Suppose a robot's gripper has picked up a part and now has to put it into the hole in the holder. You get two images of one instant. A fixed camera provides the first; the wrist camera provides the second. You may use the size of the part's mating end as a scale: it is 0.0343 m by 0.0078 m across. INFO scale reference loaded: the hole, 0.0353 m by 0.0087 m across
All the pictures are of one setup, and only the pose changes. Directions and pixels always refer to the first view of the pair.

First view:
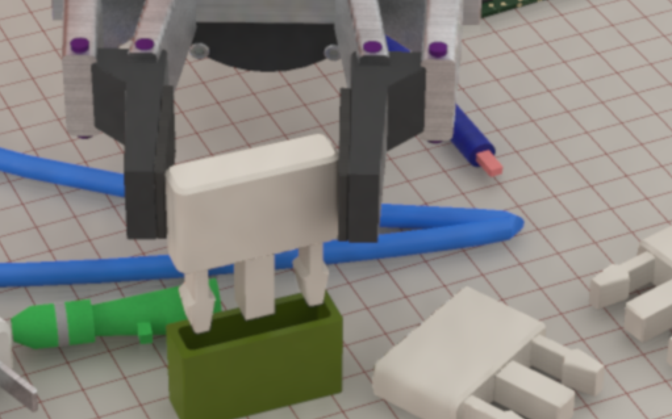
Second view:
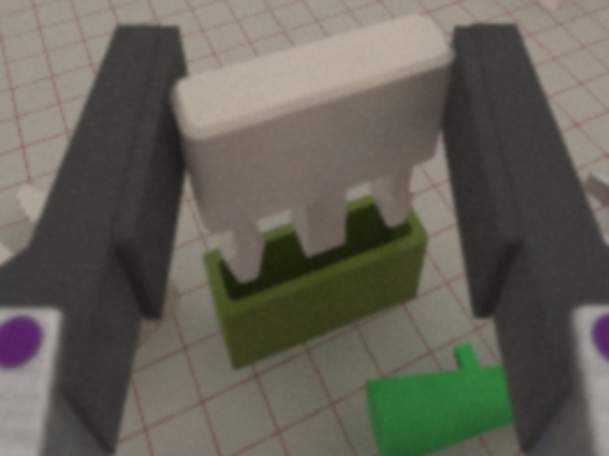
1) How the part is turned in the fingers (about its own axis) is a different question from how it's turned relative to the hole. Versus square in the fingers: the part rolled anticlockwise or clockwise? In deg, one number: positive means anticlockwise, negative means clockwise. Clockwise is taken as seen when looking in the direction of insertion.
+21.9
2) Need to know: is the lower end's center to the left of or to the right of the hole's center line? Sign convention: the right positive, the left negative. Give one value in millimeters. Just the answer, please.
0.0
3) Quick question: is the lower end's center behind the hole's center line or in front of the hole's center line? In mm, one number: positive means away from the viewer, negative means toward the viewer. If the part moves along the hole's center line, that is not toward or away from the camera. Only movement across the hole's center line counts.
-0.1
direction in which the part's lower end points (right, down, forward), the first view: [0.02, 0.80, 0.60]

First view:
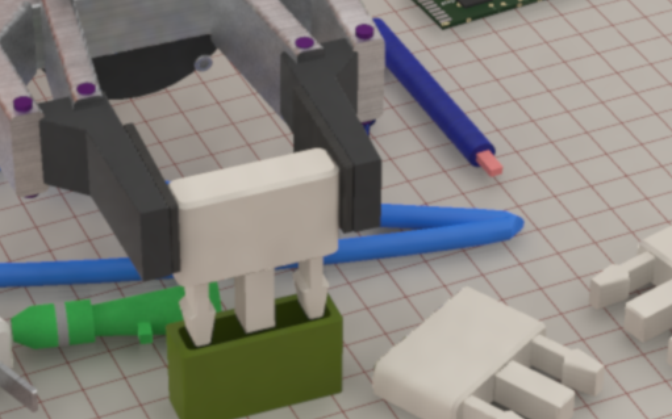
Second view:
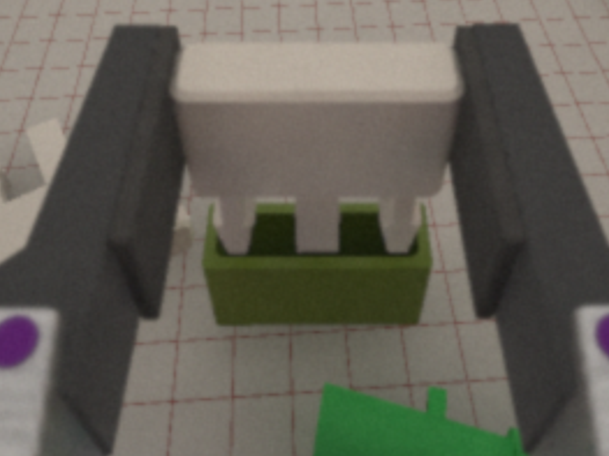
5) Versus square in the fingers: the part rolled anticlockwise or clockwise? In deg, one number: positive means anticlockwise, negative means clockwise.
0.0
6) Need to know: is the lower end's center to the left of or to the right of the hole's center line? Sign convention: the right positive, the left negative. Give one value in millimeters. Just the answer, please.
0.0
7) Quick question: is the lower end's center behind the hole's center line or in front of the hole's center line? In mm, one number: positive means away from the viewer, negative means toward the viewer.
0.0
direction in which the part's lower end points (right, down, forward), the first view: [0.02, 0.80, 0.60]

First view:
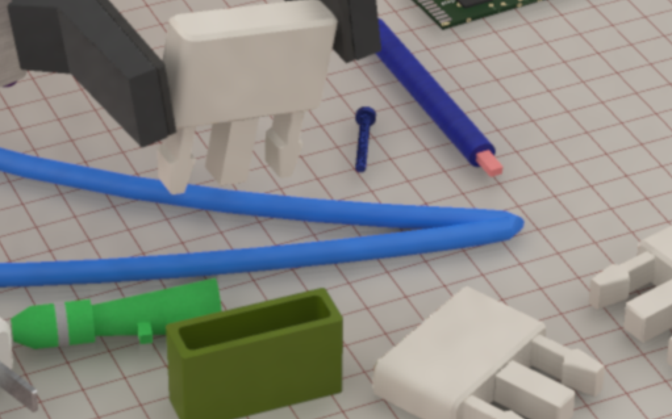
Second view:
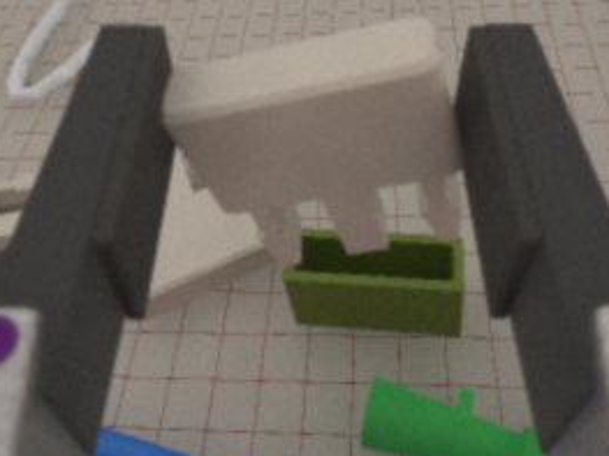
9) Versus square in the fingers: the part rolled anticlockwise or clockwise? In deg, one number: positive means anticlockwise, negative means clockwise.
-0.2
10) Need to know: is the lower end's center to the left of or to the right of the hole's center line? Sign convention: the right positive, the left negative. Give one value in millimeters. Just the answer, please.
-6.1
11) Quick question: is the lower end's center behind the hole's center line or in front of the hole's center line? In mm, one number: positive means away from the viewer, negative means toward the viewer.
+12.2
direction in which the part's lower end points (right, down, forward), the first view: [-0.15, 0.83, 0.54]

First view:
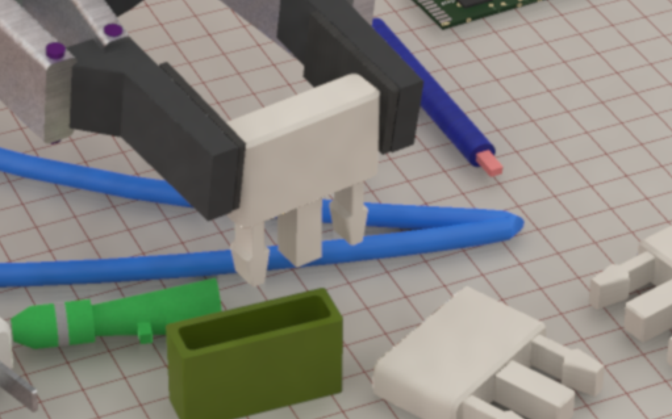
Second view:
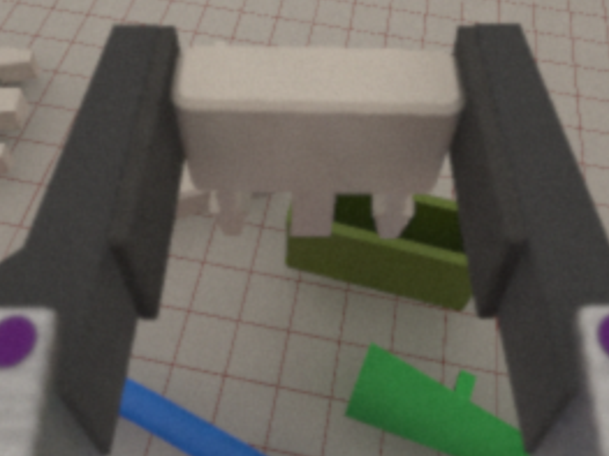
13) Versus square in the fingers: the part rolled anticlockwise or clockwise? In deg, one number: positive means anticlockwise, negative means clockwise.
-0.1
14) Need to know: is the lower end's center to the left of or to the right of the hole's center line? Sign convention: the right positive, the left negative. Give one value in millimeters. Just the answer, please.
+10.5
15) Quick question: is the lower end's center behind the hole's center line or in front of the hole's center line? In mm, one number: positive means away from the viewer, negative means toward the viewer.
+13.0
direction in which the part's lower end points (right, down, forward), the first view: [0.01, 0.80, 0.60]

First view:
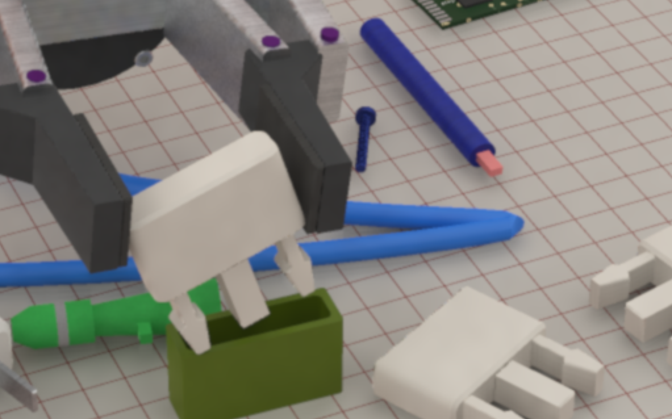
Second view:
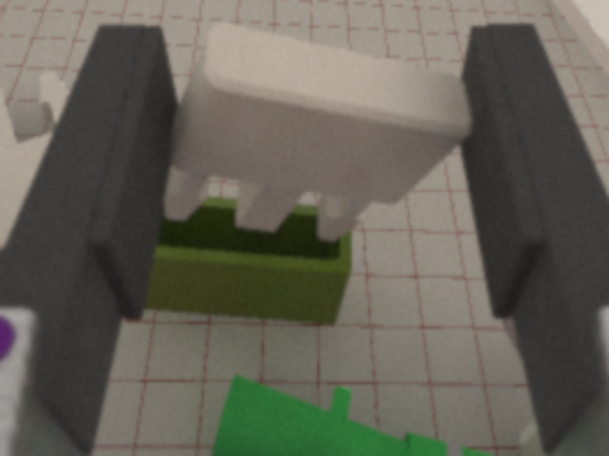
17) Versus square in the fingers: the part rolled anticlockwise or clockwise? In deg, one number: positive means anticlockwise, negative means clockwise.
+1.5
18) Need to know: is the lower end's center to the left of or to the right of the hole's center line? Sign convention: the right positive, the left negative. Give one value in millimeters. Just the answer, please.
-1.0
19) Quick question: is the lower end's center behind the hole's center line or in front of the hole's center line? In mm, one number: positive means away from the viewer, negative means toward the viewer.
-2.3
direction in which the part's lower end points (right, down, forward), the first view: [0.30, 0.74, 0.60]

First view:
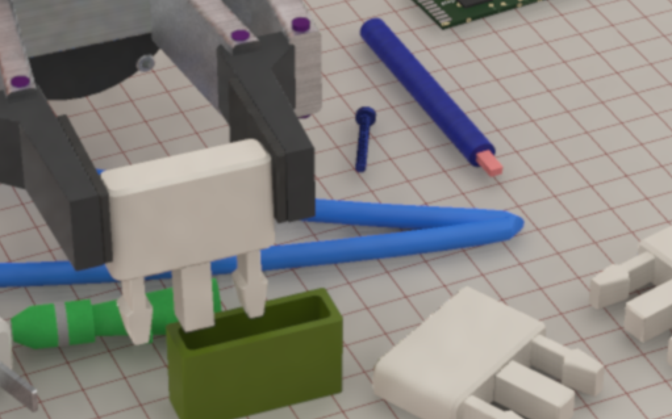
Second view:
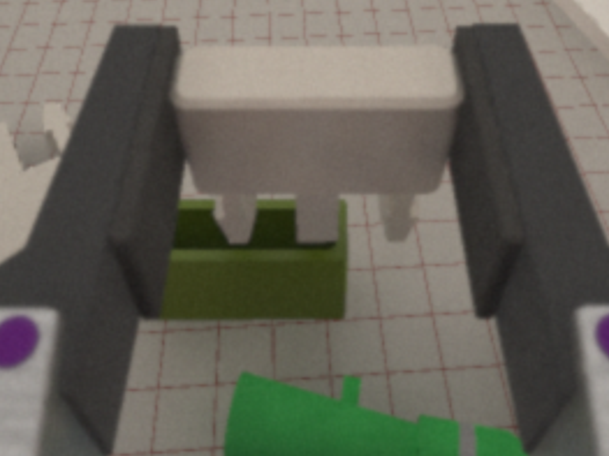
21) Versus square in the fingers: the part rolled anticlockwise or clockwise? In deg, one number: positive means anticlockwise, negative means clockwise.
0.0
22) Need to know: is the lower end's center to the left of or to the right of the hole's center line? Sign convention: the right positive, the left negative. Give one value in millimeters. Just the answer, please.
-13.8
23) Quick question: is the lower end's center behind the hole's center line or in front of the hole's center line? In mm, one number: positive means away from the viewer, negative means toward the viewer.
-3.4
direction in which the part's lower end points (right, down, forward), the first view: [0.05, 0.85, 0.53]
